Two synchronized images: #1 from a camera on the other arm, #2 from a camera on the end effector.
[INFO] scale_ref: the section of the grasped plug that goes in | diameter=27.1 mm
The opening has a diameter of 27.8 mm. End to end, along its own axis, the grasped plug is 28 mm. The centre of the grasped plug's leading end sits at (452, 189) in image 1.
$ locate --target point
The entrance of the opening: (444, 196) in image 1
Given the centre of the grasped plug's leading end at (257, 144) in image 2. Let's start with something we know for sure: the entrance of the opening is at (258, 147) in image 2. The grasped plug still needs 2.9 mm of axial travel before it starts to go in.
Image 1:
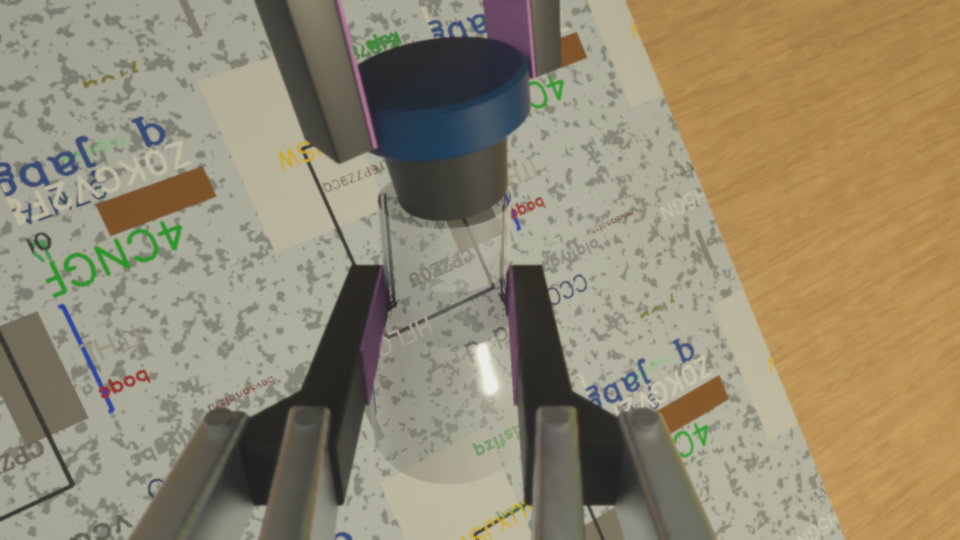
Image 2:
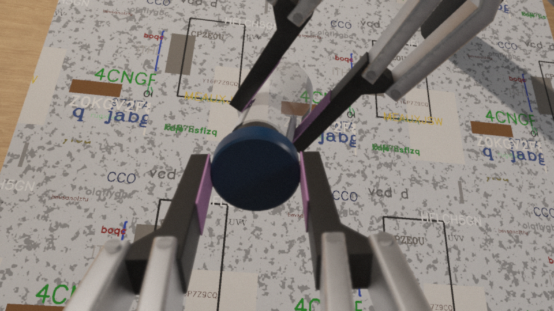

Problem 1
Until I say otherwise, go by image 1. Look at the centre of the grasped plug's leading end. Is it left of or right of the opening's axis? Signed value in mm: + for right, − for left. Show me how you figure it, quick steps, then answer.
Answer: Leading end at (452, 189), opening at (444, 196)
Gap along the axis ≈ 2.9 mm
Pushed straight in, it lands at (453, 200)
Its miss has a component of 8.4 px right
Scale that way ≈ 4.4 px/mm
Offset = 8.4 / 4.4 = 1.9 mm
Final answer: 1.9
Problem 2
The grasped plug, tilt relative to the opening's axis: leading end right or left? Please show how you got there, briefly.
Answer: Leading end at (452, 189)
20 mm back along its center line: (438, 106)
If it were straight, that would be at (450, 102)
The difference has a component of 12.5 px left
At about 4.84 px/mm, that's 12.5 / 4.84 = 2.6 mm
Its rear end leans asin(2.6 / 20) = 7° that way, so its leading end points right
Final answer: right
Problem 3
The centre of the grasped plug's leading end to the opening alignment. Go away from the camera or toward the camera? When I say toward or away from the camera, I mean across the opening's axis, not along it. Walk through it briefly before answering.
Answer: Image 1: leading end at (452, 189), opening at (444, 196)
Image 2: leading end at (257, 144), opening at (258, 147)
Let g be the gap along the axis, d the offset away from image 1's camera, and s the offset to the right in image 1
s ≈ 1.9 mm
In image 1 it looks 1.4 mm out along the axis: 0.89 g + 0.45 d = 1.4
In image 2 it looks -1.0 mm out along the axis: 0.52 g + 0.83 d - 0.21 s = -1.0
Solving: g = 2.8 mm, d = -2.5 mm
Final answer: away
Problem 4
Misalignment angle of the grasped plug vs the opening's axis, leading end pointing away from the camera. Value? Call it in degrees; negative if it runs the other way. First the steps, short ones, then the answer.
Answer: If it were straight, the grasped plug would be seen about 64° from end-on
It's seen about 59° from end-on
Its rear end leans 64 - 59 = 5° toward the camera, so its leading end points away from the camera
Final answer: 5
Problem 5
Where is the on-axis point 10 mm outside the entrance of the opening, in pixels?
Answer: (443, 155)
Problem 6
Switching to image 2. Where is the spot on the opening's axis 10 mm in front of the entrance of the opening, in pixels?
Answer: (255, 157)
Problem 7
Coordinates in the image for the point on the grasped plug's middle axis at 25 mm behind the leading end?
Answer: (255, 173)
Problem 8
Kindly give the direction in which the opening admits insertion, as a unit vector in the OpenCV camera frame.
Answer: [0.14, -0.51, 0.85]
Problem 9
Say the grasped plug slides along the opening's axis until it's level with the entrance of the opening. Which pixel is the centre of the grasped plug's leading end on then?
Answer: (258, 141)
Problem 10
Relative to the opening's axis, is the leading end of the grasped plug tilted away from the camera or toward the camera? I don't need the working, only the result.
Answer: away
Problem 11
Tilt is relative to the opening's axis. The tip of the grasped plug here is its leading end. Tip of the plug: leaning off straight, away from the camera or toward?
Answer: Away
